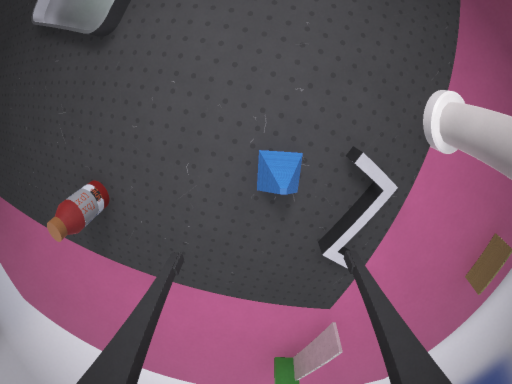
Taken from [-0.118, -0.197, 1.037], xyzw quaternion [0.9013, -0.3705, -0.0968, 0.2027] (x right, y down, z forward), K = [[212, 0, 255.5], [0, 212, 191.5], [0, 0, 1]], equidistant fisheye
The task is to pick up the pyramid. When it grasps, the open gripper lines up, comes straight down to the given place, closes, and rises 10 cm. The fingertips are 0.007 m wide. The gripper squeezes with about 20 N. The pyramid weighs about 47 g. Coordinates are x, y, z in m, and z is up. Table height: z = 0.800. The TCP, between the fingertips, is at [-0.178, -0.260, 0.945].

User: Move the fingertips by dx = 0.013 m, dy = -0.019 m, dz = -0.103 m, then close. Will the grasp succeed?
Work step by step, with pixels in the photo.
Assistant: Open fingertips: [236, 190] and [331, 189]
Their height above the table: 0.043 m
Way in: clear.
The fingers overlap it by 0.010 m from their tips.
Width at the pads: 0.014 m
Once gripped, the pads press on it about 25° from head-on.
Weight: about 47 g
Center of mass: [280, 176], 0.004 m horizontally from the middle of where it's gripped
The pads can hold that.
Answer: Yes.
